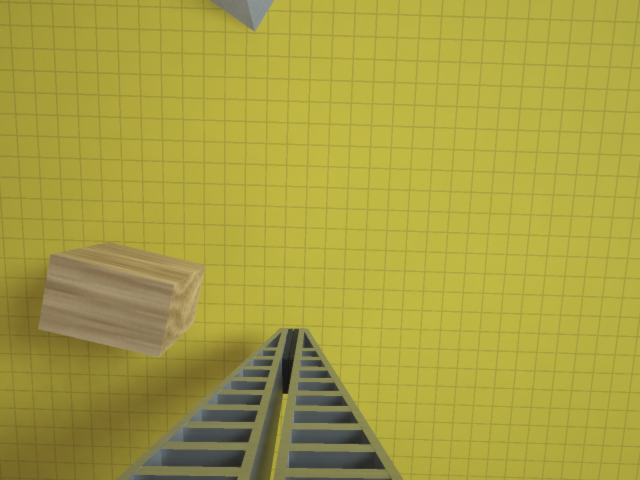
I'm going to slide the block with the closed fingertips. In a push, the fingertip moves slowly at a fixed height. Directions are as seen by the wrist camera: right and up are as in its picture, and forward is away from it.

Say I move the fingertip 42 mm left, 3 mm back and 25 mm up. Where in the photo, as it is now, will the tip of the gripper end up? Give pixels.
(180, 278)

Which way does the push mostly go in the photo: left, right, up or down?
left

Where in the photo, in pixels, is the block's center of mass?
(131, 293)

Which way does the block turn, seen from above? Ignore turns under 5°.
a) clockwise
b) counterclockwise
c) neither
b

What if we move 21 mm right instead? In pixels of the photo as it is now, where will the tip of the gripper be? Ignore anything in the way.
(348, 343)

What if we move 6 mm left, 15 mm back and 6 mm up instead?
(272, 338)

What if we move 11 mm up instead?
(293, 314)

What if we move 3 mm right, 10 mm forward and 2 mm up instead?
(302, 331)
